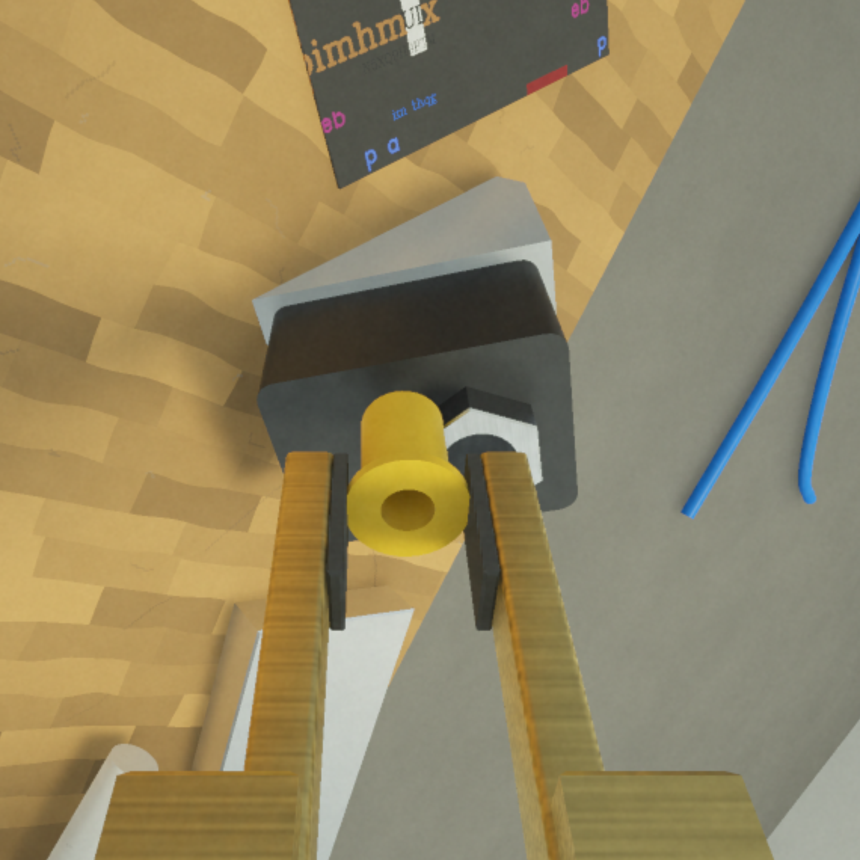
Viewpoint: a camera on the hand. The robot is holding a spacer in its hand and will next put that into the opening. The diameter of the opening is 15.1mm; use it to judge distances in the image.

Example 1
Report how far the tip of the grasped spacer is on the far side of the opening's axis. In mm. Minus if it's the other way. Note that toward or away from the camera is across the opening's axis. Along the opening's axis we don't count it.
-12.4

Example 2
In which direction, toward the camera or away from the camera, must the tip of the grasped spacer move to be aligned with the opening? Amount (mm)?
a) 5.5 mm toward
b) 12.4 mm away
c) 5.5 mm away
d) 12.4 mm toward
b

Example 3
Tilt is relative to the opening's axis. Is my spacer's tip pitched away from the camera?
Yes.

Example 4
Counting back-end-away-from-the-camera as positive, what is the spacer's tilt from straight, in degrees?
-2 degrees

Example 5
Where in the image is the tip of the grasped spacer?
[402, 425]

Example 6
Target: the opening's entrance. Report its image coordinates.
[479, 465]

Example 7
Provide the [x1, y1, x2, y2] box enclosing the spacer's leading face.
[361, 391, 442, 458]

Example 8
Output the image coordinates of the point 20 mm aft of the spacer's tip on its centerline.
[406, 496]

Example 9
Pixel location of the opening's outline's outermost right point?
[518, 460]

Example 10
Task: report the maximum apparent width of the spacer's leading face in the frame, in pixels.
81 px

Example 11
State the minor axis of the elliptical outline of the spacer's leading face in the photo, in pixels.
67 px

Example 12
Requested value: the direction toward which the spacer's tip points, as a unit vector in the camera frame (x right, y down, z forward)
[-0.01, -0.60, 0.80]

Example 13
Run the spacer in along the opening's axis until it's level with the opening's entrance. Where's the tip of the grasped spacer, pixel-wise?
[401, 421]

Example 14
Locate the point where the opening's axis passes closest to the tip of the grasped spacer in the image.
[479, 469]

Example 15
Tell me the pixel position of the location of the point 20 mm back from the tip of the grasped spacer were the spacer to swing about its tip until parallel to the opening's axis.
[405, 499]
